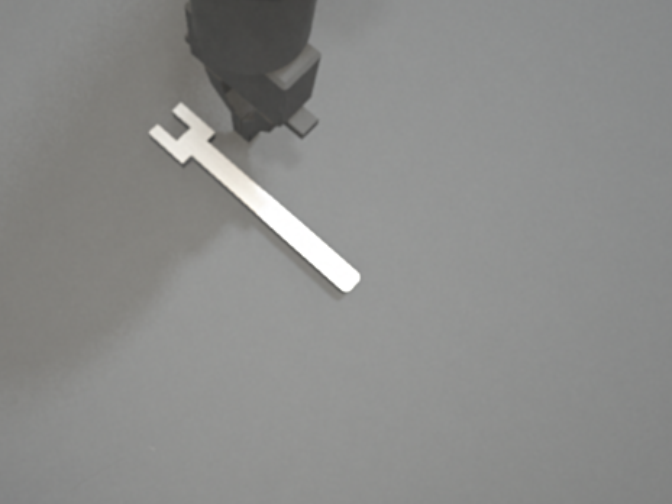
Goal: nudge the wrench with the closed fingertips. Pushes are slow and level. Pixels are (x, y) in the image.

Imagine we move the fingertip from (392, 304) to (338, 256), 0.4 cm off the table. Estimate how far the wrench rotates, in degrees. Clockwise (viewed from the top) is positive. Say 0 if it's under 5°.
0
